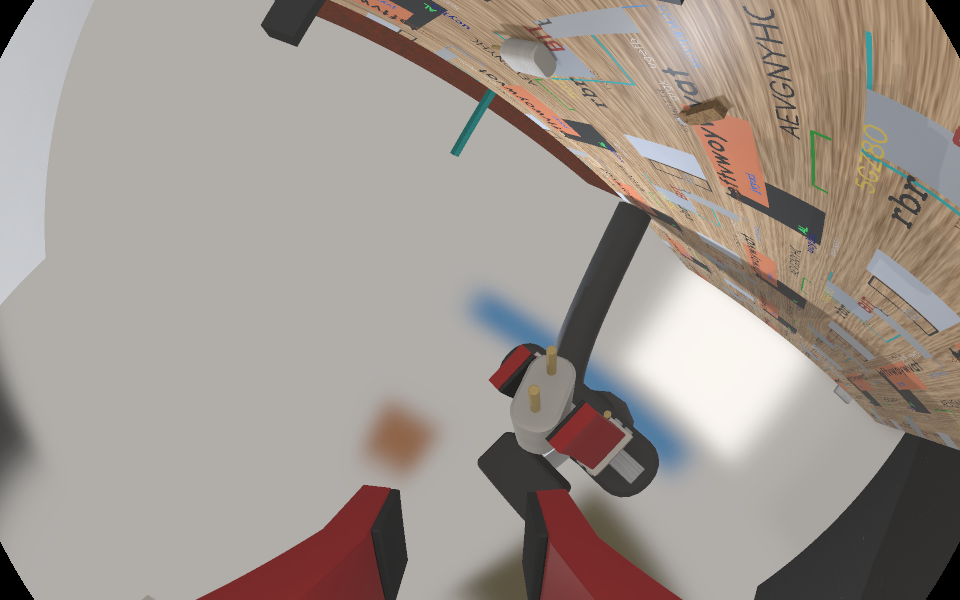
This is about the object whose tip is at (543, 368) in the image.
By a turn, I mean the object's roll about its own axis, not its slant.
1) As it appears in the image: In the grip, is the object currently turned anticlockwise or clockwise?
Anticlockwise
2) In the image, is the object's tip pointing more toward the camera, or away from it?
Toward
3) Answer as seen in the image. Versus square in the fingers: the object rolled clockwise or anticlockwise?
Anticlockwise
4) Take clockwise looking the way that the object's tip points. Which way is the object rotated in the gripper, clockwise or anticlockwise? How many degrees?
Clockwise, 26°
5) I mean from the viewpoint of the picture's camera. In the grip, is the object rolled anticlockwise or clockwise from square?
Anticlockwise
